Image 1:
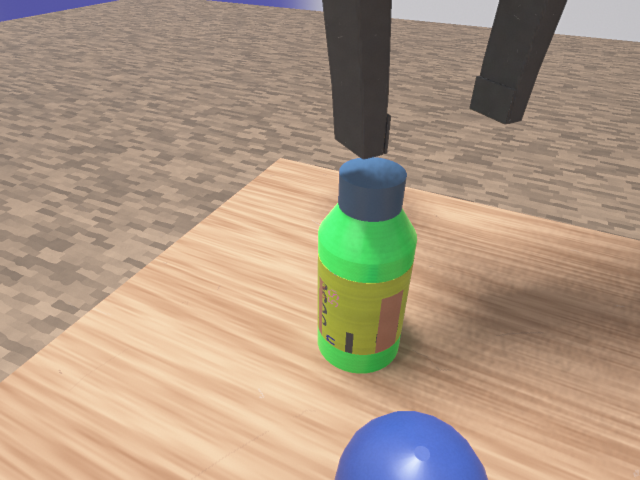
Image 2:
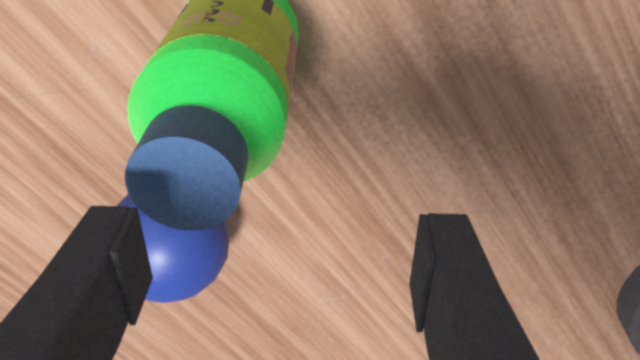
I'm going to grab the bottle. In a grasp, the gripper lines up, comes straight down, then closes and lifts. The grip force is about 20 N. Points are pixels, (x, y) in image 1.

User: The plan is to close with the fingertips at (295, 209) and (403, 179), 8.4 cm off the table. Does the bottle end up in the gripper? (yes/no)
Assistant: no
